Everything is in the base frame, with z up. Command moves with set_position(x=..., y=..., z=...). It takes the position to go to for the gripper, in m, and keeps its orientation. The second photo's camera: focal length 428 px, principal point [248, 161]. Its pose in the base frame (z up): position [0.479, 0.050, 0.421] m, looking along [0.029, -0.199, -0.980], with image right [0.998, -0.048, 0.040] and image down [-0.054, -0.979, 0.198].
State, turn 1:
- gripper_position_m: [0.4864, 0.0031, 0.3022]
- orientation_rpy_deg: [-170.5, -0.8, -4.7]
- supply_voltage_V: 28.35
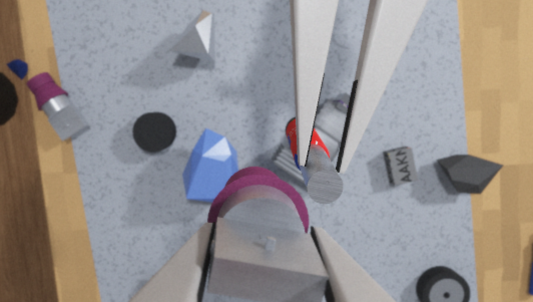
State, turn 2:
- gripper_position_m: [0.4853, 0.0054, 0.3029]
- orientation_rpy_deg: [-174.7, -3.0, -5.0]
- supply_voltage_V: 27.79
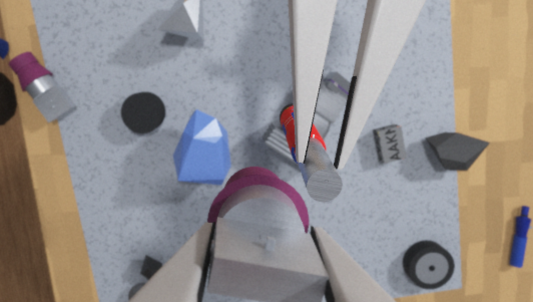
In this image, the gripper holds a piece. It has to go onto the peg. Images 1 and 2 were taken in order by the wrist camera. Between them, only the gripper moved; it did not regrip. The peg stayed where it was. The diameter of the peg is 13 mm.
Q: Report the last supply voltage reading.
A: 27.79 V
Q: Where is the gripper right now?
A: [0.4853, 0.0054, 0.3029]
